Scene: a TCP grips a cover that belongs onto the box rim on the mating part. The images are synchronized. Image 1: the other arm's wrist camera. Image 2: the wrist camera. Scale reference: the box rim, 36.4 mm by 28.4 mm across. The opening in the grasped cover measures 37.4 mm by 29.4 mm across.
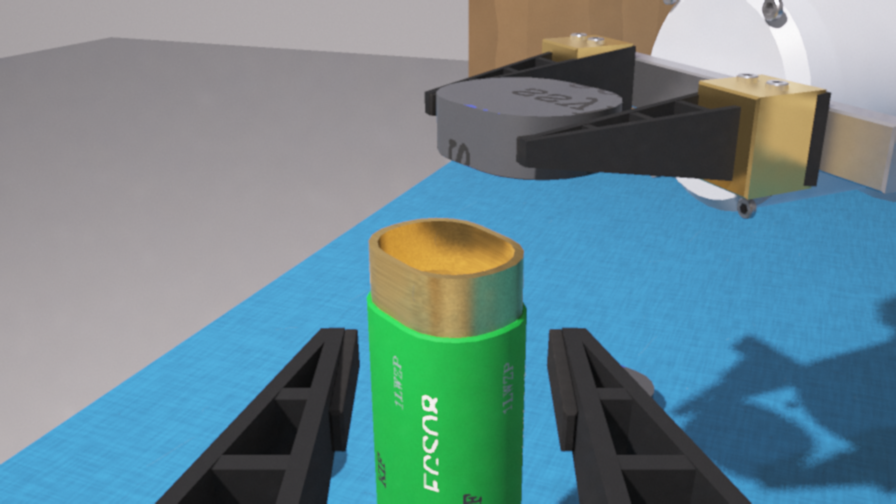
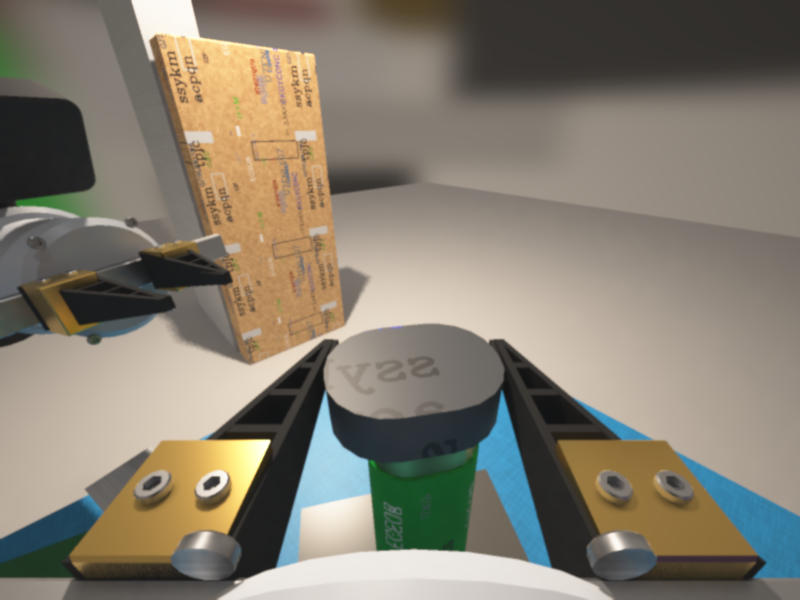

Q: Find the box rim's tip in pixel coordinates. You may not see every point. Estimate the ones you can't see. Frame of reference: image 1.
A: [444, 245]

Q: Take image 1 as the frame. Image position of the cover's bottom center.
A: [525, 153]

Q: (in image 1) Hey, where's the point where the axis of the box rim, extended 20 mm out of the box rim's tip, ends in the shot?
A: [443, 157]

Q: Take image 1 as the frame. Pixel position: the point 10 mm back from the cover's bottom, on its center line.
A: [526, 107]

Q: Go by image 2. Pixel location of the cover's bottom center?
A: [413, 402]

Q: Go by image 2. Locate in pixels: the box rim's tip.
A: [423, 407]

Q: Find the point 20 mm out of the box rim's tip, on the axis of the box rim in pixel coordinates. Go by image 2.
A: [423, 357]

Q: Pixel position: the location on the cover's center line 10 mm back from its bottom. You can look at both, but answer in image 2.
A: [414, 371]

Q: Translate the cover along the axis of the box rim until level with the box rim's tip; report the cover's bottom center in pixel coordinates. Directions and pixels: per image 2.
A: [413, 455]

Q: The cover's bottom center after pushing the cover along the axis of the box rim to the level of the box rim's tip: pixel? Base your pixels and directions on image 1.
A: [523, 237]

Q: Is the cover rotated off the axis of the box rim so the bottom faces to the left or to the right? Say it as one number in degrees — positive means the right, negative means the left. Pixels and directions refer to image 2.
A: 0

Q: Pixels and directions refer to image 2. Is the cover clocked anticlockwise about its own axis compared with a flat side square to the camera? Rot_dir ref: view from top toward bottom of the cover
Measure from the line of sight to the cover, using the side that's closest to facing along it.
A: yes

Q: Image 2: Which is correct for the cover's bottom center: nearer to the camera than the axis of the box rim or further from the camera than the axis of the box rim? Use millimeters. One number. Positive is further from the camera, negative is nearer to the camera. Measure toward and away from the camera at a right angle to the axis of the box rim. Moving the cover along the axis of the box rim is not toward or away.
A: -18

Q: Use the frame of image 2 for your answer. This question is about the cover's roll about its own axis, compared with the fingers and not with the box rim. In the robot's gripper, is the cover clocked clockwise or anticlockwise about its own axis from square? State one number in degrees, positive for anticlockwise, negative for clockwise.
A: 12

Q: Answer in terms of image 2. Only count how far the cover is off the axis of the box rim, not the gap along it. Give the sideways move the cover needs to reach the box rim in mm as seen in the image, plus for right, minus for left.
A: +3 mm

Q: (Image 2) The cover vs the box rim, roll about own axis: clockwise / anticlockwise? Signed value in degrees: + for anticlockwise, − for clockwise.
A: -1

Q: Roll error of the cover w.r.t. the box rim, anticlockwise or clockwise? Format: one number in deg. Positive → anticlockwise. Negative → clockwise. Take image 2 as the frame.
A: -1
